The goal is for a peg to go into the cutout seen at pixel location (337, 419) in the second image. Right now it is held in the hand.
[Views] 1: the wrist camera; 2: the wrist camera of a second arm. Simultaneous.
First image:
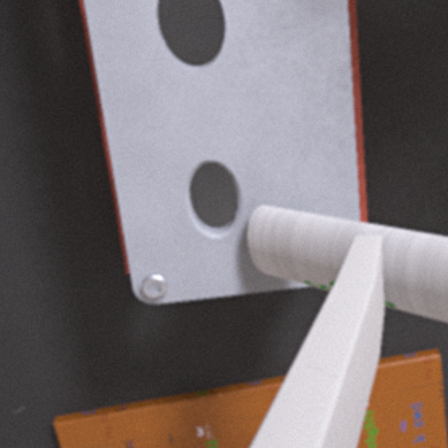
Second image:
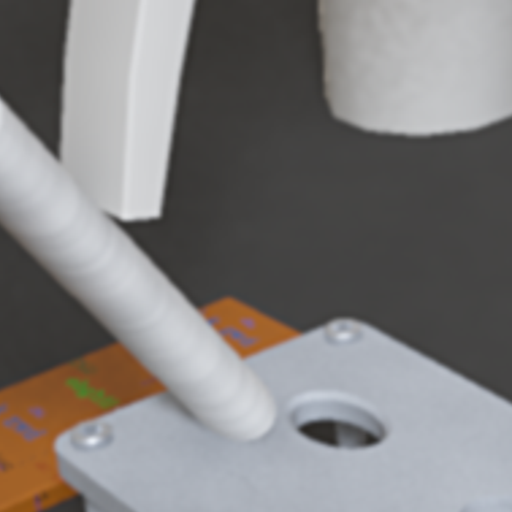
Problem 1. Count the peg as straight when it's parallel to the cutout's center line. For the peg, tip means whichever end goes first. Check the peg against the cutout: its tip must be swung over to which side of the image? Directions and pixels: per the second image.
Left

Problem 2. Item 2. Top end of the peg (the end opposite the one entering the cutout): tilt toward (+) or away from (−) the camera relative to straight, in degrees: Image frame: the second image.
26°

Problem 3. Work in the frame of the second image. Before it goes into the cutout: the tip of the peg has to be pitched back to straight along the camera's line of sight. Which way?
Toward the lens

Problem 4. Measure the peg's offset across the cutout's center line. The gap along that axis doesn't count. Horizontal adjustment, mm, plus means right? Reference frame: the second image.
16.0 mm

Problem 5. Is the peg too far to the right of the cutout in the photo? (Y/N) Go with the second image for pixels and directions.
N

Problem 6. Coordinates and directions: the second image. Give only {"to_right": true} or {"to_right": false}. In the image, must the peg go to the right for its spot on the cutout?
{"to_right": true}
